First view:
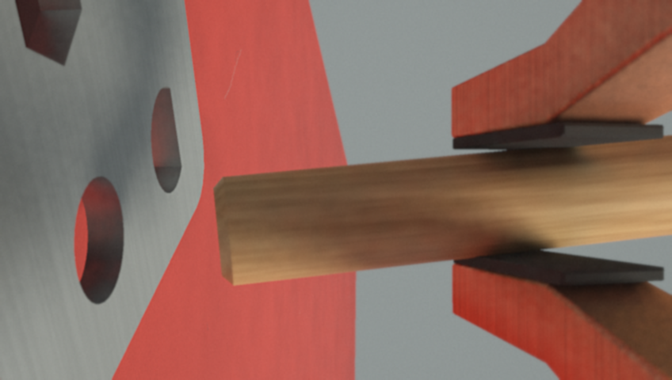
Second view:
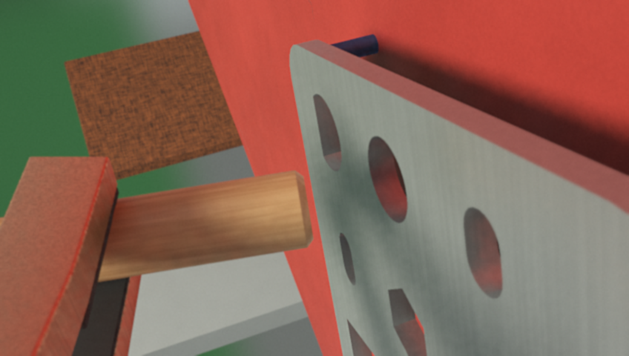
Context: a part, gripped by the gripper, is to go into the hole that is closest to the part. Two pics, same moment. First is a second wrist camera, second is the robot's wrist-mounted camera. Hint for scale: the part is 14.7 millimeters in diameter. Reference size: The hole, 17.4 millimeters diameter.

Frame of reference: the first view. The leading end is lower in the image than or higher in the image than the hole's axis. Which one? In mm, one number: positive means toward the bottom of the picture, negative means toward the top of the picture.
-1

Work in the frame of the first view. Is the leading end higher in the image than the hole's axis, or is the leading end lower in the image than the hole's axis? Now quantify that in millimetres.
Higher, 1 mm

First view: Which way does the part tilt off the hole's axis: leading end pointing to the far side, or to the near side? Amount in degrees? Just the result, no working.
Near side, 14 degrees

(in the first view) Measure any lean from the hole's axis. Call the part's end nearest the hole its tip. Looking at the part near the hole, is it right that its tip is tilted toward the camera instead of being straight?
Yes
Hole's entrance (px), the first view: [101, 239]
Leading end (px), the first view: [217, 232]
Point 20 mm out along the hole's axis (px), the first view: [246, 240]
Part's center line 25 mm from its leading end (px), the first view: [398, 213]
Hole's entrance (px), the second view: [386, 179]
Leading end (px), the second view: [308, 207]
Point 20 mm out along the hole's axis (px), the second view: [288, 209]
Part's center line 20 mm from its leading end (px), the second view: [202, 224]
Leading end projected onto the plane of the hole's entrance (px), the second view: [386, 183]
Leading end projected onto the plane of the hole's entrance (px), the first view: [100, 232]

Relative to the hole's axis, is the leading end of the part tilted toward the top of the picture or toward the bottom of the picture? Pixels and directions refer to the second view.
Down
